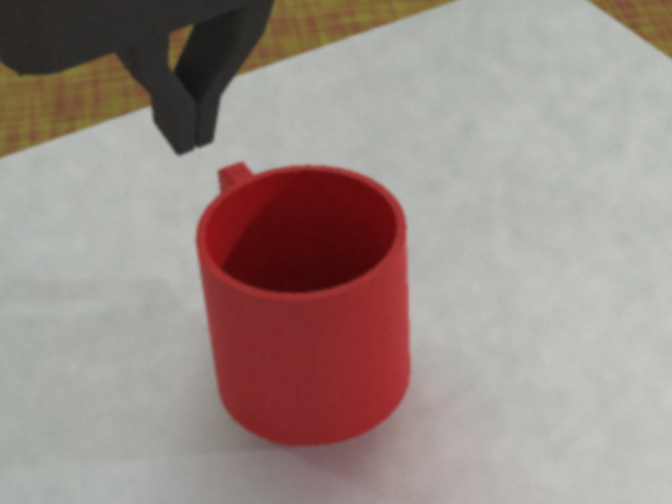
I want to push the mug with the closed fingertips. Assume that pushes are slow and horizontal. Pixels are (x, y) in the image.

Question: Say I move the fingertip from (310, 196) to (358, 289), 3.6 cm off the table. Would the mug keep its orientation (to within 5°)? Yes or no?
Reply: No
